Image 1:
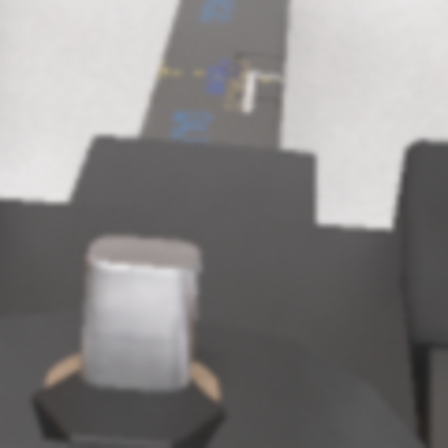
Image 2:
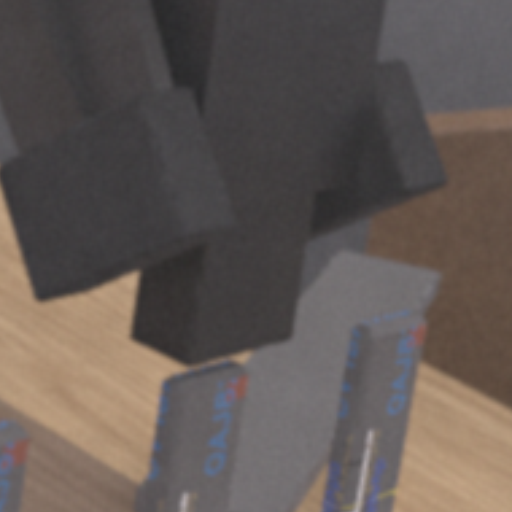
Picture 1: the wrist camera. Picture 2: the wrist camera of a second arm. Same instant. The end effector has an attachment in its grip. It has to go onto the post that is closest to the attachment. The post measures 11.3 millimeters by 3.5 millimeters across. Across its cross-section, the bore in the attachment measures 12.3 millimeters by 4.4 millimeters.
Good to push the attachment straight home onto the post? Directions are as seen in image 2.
Yes. It's lined up and straight, so guide it straight on.
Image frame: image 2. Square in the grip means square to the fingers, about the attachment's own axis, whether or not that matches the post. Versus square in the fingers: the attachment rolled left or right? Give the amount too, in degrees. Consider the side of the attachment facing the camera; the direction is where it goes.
0.0°
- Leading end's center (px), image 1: (200,199)
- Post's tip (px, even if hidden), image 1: (203,183)
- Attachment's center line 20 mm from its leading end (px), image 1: (180,310)
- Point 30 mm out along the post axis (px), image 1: (172,356)
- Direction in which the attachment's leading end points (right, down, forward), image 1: [-0.01, -0.15, 0.99]
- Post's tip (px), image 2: (207,369)
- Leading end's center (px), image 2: (211,340)
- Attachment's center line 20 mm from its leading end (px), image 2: (238,158)
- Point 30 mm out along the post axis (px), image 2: (248,95)
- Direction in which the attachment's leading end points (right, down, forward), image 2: [-0.12, 0.96, 0.25]
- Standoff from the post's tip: 3 mm
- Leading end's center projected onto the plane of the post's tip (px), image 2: (207,369)
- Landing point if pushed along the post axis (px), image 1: (203,183)
